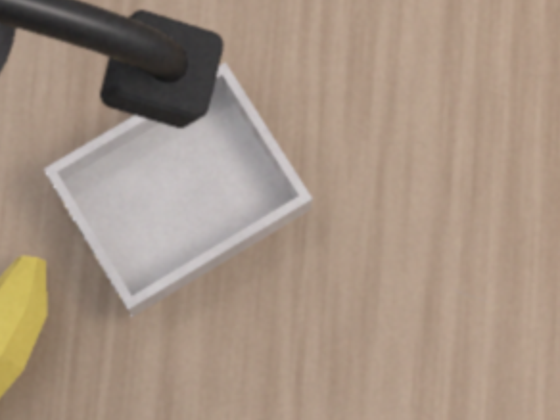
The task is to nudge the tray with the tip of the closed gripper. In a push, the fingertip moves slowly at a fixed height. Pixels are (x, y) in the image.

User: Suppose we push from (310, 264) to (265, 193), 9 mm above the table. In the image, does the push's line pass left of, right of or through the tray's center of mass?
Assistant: Right of it

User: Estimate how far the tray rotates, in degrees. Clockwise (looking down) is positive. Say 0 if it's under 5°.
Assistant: -19
